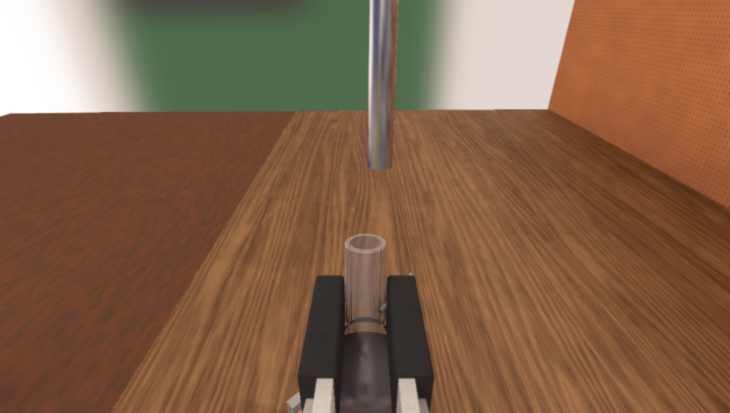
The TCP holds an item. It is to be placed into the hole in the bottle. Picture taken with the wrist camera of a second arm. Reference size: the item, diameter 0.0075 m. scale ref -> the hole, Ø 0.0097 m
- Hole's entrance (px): (365, 242)
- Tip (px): (379, 166)
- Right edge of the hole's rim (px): (381, 242)
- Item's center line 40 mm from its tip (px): (383, 18)
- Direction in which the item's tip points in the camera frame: [-0.01, 0.93, 0.37]
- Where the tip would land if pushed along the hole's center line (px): (378, 232)
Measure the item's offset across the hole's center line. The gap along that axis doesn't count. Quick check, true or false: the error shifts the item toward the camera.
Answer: False
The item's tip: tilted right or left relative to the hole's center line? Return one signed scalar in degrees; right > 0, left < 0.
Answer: -1
